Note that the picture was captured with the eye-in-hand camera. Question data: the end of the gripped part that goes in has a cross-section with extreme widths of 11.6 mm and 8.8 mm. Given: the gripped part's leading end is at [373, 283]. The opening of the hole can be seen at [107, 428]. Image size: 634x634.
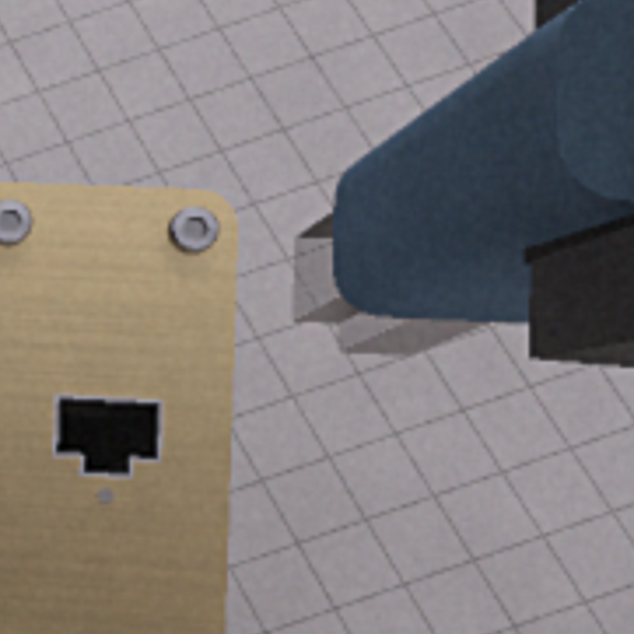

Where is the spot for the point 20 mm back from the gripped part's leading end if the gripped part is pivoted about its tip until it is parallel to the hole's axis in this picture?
[487, 221]
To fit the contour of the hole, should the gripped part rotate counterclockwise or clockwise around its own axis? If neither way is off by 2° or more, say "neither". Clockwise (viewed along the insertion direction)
neither
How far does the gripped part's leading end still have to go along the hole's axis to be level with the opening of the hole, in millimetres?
Unclear when looking along the axis: roughly 87 to 112 mm. A look from the side would settle it.
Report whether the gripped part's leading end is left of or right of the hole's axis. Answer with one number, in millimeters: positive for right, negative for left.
0.0
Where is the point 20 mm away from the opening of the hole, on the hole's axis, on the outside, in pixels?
[147, 406]
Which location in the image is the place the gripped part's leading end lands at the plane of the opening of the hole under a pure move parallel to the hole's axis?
[107, 428]
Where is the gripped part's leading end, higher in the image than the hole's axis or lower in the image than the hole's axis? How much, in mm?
0.0 mm
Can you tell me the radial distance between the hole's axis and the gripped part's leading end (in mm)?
0.0 mm
